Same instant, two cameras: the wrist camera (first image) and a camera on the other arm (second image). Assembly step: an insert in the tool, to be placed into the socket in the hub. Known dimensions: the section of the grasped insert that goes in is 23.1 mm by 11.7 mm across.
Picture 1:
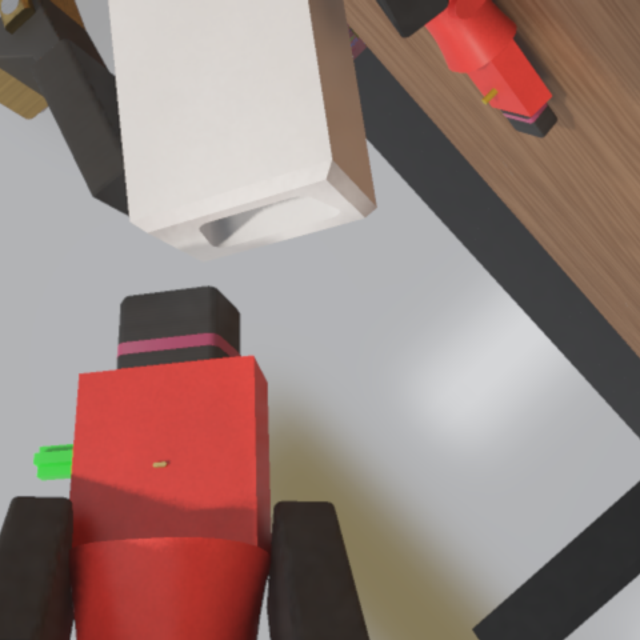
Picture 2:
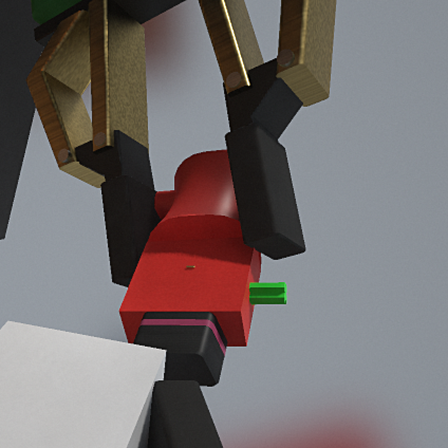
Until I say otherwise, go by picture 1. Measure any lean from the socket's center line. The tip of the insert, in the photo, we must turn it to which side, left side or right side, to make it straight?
left

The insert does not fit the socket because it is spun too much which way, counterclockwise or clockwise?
clockwise

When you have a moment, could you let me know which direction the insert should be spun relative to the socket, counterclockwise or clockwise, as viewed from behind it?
Counterclockwise

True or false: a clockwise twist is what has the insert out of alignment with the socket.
True

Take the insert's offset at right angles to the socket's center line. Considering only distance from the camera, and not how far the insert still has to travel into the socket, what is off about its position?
It is too far from the camera

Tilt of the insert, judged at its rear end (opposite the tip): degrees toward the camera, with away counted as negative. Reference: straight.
13°

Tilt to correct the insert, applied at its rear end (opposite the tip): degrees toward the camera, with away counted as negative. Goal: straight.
-13°

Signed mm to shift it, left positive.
-18 mm

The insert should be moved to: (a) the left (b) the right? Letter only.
b
